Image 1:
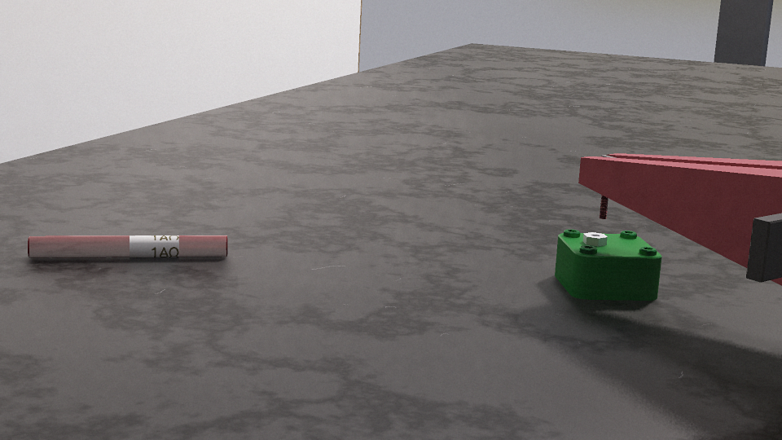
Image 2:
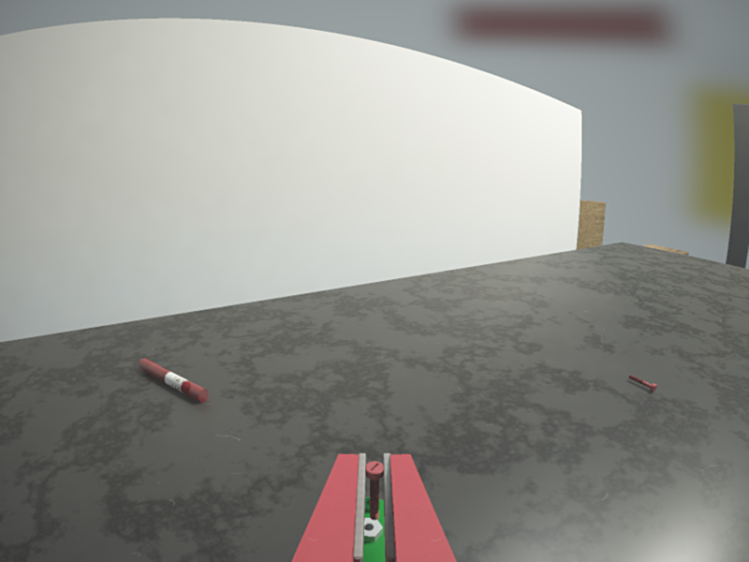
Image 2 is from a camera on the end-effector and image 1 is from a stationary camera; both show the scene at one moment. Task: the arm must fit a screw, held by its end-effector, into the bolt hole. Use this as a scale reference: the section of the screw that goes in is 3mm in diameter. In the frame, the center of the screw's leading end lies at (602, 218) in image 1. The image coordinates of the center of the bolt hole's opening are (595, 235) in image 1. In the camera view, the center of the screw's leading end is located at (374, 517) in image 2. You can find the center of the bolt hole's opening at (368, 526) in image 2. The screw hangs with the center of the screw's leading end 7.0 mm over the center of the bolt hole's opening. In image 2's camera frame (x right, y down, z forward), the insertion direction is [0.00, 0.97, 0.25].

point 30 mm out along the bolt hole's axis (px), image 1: (602, 161)
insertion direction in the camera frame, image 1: [-0.05, 0.97, 0.23]
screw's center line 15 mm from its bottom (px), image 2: (374, 487)
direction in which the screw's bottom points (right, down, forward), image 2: [0.00, 0.97, 0.25]
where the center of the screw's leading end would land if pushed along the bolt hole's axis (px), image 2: (374, 529)
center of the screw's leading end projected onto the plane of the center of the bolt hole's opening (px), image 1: (601, 235)
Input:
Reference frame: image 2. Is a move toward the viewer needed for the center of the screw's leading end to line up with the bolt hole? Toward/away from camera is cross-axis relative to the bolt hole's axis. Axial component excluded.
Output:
no
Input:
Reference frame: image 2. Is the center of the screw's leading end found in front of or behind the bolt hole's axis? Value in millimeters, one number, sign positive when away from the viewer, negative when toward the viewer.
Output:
-1.3
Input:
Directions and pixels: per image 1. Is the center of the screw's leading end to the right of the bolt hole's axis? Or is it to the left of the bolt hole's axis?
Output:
right
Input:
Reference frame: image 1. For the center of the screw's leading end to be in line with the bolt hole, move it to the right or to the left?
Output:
left
